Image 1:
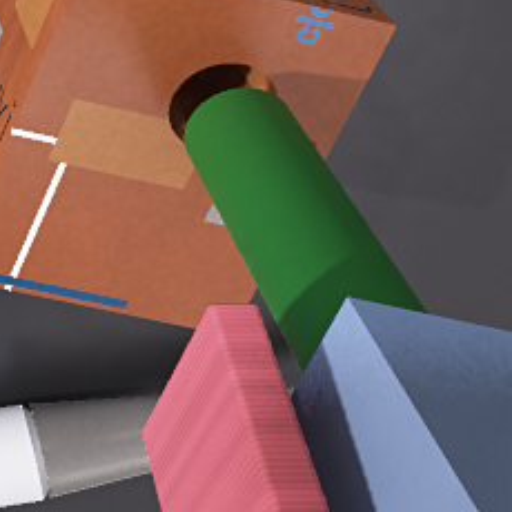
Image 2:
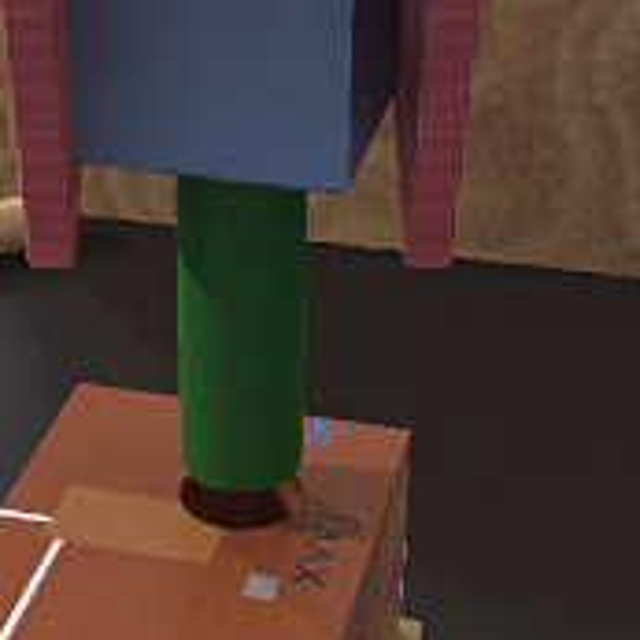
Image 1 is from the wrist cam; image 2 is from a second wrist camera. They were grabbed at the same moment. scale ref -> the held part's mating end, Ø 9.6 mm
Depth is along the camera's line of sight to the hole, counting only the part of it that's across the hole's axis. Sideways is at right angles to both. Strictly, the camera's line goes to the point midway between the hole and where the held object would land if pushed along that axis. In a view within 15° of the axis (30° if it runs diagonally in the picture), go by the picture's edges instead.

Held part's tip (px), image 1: (238, 132)
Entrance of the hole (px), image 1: (223, 108)
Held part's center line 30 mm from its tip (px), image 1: (429, 451)
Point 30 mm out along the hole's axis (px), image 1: (401, 405)
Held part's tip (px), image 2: (241, 456)
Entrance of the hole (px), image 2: (241, 492)
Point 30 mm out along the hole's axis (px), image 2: (241, 149)
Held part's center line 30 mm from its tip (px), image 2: (241, 106)
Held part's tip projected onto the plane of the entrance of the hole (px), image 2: (241, 491)
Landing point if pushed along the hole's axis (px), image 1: (223, 107)
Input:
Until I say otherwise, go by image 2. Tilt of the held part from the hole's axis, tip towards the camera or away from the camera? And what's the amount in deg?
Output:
0°
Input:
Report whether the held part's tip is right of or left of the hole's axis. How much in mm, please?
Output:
0.0 mm
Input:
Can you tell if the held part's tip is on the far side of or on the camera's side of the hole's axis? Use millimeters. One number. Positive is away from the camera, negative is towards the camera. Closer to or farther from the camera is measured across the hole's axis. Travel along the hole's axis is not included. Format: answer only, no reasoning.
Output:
0.1
